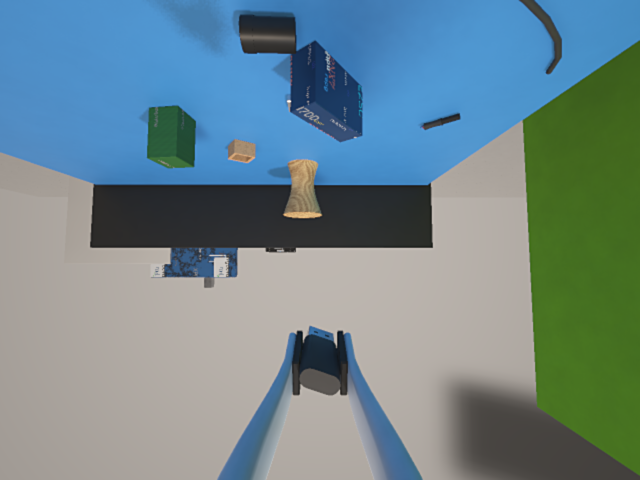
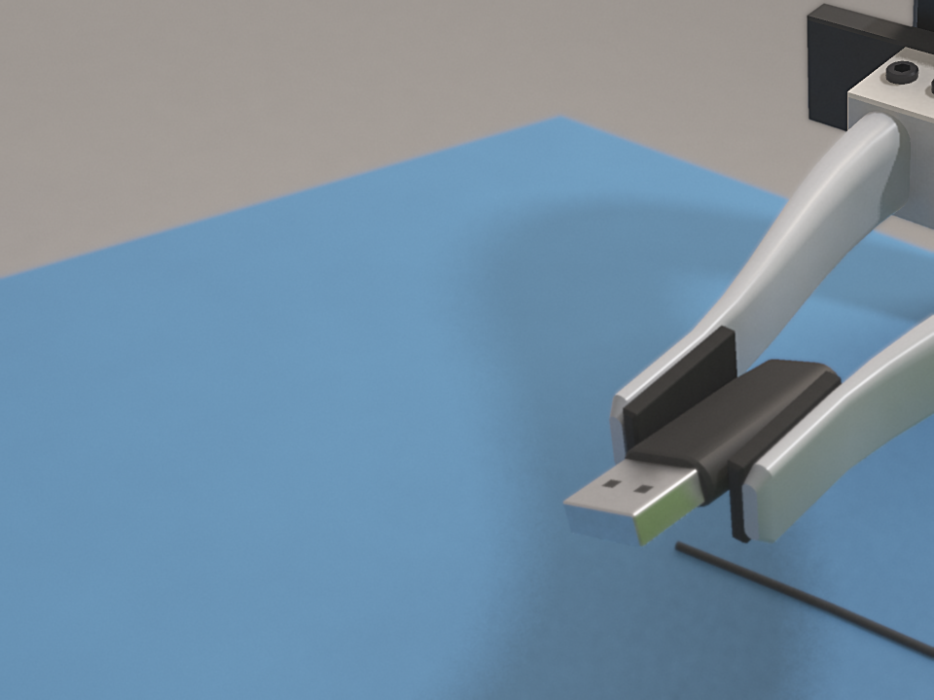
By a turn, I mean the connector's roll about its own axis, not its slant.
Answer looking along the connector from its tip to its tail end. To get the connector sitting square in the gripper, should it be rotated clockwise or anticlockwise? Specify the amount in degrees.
19.3 degrees clockwise

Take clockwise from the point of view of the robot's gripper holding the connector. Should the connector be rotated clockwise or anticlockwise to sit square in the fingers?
Anticlockwise

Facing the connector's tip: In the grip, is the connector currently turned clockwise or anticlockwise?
Anticlockwise

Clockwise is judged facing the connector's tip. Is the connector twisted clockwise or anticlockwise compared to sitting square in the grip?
Anticlockwise
